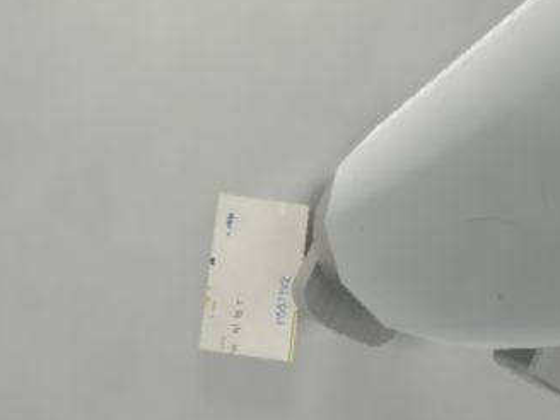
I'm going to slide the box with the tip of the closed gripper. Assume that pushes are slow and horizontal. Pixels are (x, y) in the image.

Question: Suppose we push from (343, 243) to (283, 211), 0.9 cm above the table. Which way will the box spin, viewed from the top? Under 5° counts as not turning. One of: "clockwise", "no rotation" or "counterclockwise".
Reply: counterclockwise
